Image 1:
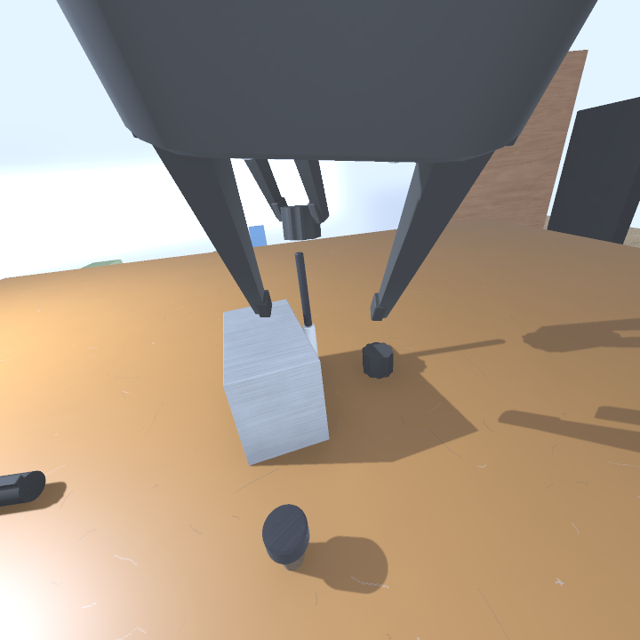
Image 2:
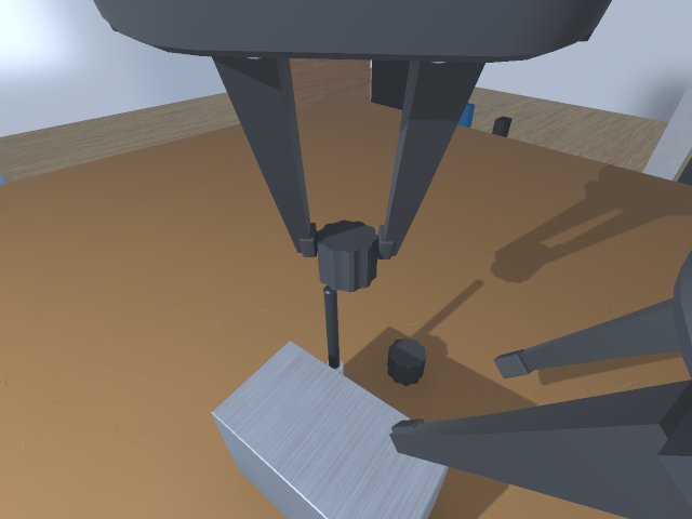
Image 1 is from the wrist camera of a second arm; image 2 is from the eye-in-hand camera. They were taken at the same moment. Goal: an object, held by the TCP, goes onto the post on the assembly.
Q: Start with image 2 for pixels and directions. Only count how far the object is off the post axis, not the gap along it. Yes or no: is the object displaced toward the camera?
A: Yes

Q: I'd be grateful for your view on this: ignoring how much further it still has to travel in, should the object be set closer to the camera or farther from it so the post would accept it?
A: farther

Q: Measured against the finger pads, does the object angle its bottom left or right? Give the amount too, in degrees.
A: Right, 2°

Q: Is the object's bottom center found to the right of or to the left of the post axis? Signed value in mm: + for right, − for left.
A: 9.0

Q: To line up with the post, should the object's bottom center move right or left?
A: Left

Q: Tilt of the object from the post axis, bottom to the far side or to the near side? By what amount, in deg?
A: Near side, 3°

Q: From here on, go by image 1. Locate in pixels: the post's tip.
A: (298, 252)

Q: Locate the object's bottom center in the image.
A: (302, 237)

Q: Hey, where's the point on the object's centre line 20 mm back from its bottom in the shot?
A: (299, 208)

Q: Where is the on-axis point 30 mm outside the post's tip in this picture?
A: (293, 213)

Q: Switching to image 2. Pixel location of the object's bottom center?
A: (347, 273)

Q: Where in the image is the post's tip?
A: (330, 288)

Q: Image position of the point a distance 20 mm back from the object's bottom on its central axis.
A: (347, 238)

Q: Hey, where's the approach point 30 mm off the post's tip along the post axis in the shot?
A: (327, 240)

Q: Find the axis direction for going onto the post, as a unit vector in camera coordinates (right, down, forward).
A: [0.01, 0.79, 0.62]

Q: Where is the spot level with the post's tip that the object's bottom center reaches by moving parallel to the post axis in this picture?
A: (347, 293)

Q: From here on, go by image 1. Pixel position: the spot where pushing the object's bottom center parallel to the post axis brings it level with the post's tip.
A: (304, 254)

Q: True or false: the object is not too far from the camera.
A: True

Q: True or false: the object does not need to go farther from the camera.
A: False

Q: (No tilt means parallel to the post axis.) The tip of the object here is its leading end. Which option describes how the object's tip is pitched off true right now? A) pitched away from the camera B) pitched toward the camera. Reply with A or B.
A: B

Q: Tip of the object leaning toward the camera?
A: Yes

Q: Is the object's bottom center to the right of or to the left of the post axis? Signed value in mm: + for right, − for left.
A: 4.2

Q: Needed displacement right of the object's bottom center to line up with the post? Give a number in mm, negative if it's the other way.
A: -4.2

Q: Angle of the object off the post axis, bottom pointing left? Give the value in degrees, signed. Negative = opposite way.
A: 2
